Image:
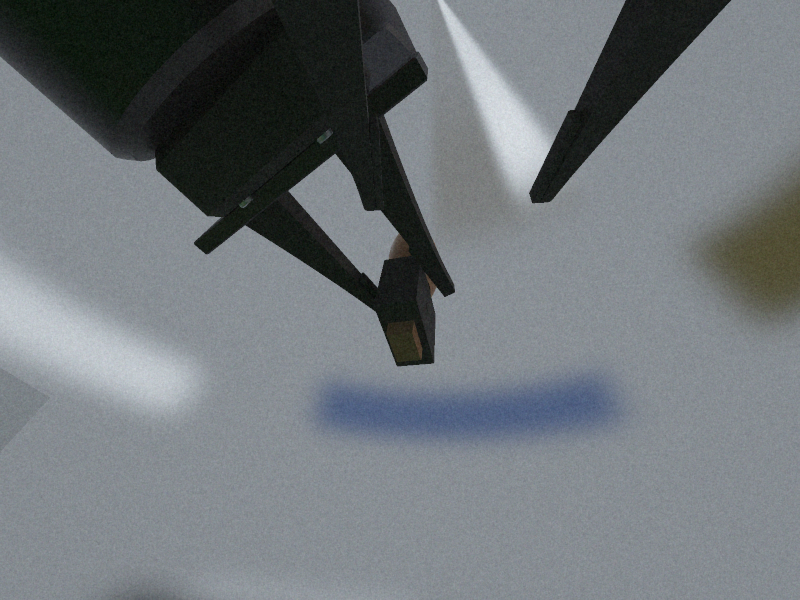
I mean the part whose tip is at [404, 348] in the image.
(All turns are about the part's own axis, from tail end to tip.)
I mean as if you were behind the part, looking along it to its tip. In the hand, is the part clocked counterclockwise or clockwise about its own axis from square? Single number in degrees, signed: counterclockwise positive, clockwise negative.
22

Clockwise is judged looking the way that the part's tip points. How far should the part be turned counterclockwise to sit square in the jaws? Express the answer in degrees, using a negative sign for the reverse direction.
-22

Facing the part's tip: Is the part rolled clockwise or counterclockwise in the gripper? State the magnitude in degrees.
clockwise, 22°

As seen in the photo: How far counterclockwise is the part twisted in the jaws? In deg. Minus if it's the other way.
-22
